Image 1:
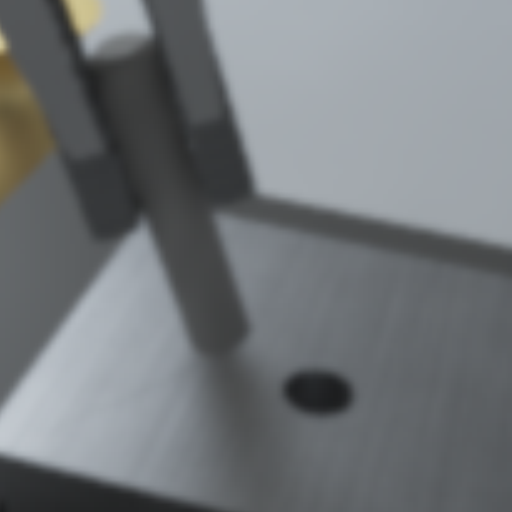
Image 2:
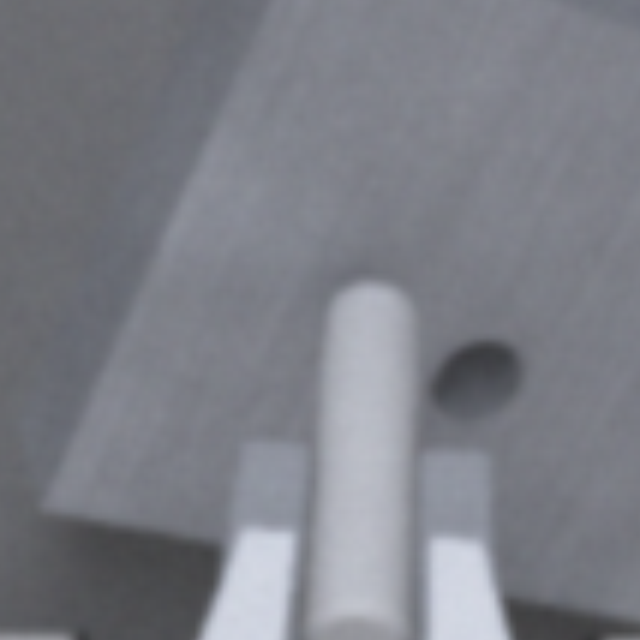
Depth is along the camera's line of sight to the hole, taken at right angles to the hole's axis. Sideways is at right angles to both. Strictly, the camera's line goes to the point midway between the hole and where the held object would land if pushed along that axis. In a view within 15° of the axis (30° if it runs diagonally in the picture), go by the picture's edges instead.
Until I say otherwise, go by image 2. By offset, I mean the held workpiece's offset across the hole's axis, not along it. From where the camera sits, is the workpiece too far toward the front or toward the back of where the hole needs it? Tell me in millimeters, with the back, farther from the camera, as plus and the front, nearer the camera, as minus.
-12.5 mm
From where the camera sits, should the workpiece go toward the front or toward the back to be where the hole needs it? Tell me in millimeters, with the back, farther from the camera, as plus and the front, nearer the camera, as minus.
+12.5 mm
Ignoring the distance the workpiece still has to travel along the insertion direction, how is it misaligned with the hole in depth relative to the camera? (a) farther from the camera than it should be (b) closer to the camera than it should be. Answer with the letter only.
b
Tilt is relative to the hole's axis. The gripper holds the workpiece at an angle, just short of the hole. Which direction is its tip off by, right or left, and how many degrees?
Right, 16 degrees
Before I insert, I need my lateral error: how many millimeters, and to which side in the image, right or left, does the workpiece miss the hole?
4.9 mm, left
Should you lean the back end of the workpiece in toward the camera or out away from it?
away
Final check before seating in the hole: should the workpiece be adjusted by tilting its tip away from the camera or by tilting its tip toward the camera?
It should be adjusted by tilting its tip 10° toward the camera.
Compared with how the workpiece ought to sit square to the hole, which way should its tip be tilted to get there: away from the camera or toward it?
Toward it
